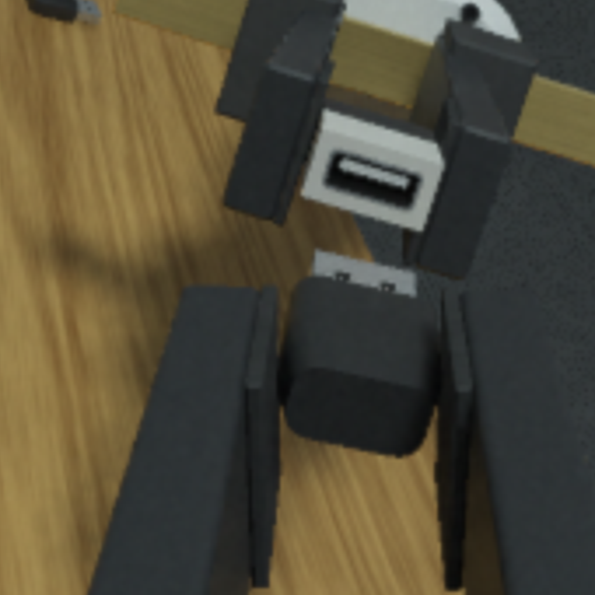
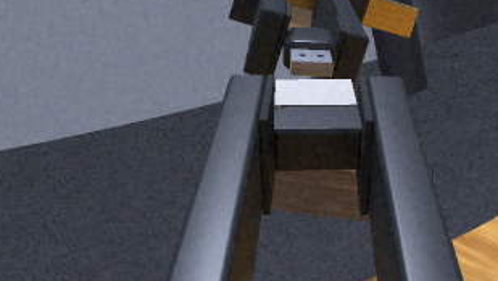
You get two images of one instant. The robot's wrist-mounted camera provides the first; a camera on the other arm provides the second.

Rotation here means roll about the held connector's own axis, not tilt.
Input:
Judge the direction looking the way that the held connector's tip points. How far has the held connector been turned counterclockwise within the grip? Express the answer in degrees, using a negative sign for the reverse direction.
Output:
-14

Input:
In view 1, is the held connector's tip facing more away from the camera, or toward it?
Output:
away

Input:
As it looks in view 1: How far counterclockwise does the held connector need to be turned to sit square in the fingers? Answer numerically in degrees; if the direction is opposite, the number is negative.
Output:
+14
